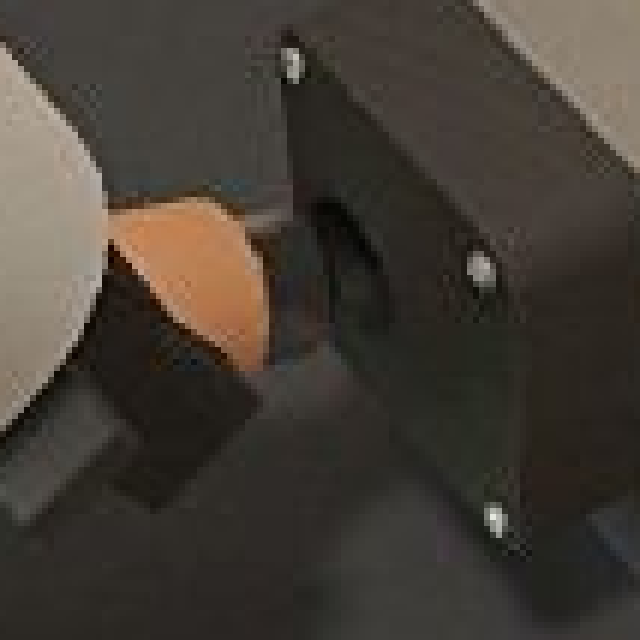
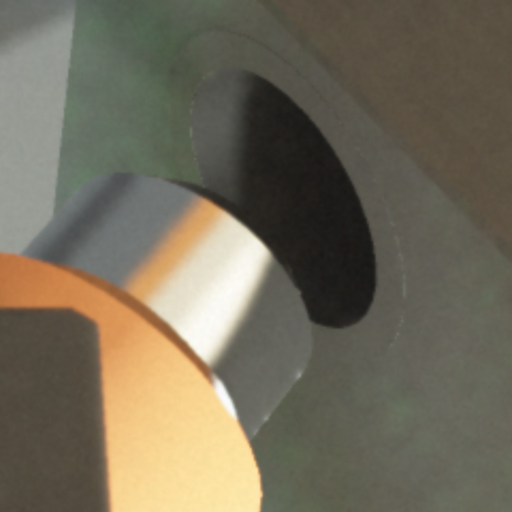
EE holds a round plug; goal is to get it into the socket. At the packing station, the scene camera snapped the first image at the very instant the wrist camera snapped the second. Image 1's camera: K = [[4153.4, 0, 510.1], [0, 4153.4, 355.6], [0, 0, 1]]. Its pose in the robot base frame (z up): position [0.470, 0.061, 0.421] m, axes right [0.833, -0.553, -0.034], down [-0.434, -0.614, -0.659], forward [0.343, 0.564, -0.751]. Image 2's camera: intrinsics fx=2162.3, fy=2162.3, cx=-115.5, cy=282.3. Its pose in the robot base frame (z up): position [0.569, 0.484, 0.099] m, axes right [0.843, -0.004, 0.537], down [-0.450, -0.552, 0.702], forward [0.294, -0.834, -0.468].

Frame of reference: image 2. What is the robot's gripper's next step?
Tilt the round plug's back end 18 degrees toward the top of the picture and 10 degrees further from the camera, pivoting on its leading end. Shift the round plug 1.0 mm toward the top of the picture. Then slide it straight in.
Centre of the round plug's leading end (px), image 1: (307, 280)
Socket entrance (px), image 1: (352, 263)
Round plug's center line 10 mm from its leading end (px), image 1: (239, 294)
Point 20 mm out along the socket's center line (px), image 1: (213, 333)
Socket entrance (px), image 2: (280, 199)
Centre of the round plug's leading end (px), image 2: (209, 255)
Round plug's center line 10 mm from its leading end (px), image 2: (123, 360)
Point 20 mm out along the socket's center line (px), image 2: (28, 338)
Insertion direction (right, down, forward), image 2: [0.84, -0.45, 0.30]
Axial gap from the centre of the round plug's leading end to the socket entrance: 6.6 mm
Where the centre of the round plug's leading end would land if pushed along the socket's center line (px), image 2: (290, 211)
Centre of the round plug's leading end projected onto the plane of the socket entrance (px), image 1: (352, 258)
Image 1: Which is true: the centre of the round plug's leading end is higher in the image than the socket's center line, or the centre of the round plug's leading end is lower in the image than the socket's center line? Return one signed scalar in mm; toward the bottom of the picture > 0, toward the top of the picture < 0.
-0.6
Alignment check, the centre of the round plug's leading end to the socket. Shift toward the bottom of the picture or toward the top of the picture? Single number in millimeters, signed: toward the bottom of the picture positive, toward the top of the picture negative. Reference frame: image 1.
0.6
